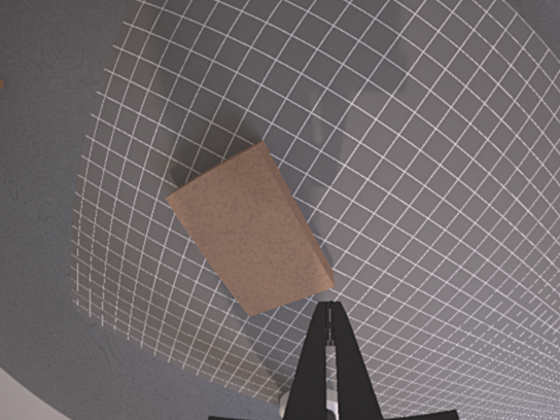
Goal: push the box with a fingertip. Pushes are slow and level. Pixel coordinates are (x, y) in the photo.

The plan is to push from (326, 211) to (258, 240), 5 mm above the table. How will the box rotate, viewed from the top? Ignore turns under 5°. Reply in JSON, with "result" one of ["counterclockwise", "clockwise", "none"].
{"result": "clockwise"}
